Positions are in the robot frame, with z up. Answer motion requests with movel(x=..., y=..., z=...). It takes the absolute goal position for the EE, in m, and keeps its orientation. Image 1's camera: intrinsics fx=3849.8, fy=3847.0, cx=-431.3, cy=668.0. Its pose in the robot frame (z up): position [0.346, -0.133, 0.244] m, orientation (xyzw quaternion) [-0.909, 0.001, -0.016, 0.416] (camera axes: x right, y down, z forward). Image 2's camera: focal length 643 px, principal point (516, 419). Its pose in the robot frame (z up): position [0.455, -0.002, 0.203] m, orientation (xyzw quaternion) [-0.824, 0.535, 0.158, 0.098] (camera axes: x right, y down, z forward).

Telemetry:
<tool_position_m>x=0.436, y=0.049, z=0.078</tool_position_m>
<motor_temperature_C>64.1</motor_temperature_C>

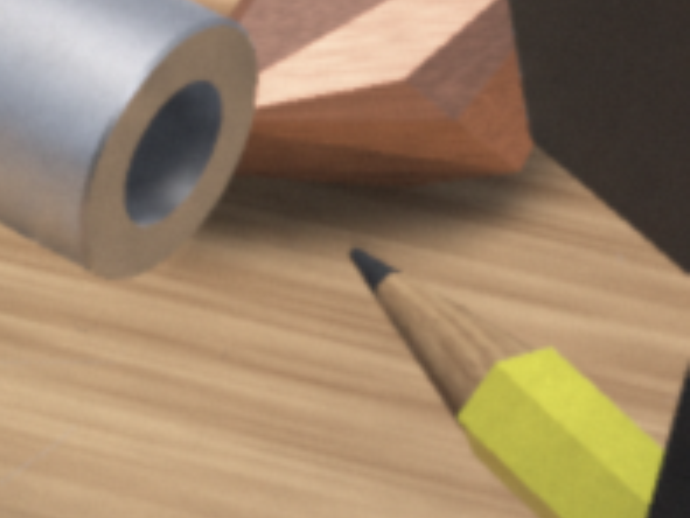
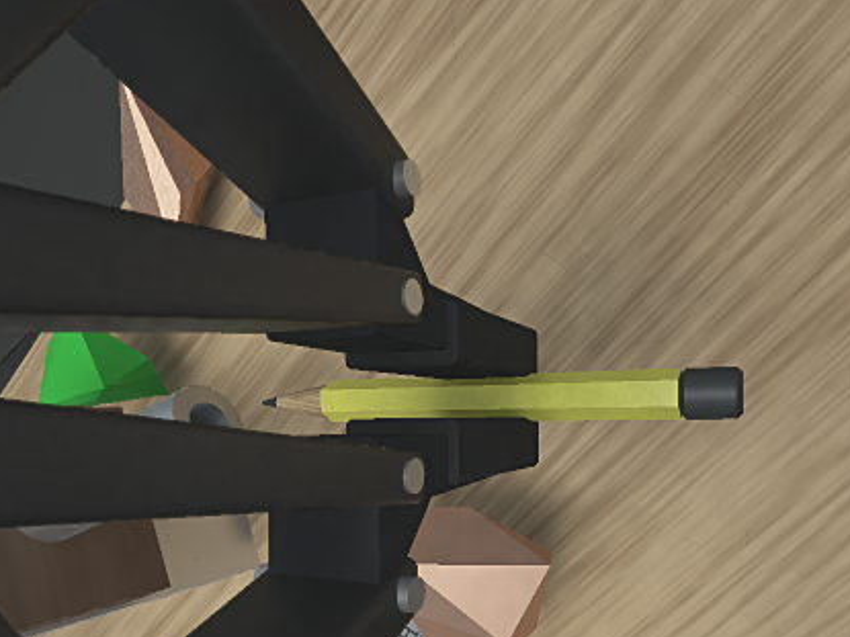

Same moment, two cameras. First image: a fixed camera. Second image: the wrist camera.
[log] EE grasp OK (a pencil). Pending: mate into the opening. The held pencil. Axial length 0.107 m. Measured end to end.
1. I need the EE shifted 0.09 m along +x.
movel(x=0.526, y=0.049, z=0.078)
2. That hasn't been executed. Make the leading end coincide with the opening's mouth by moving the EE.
movel(x=0.424, y=0.062, z=0.078)
